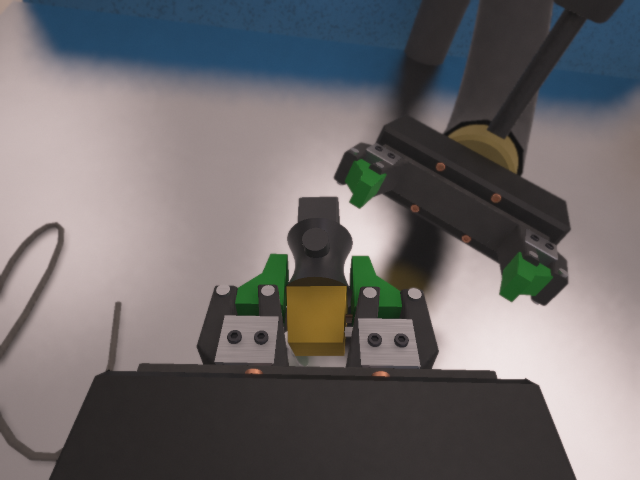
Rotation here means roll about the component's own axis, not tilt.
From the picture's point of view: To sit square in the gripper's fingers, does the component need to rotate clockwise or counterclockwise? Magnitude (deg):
clockwise, 5°
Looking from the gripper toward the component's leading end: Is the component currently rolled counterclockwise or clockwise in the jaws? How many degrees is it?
counterclockwise, 5°
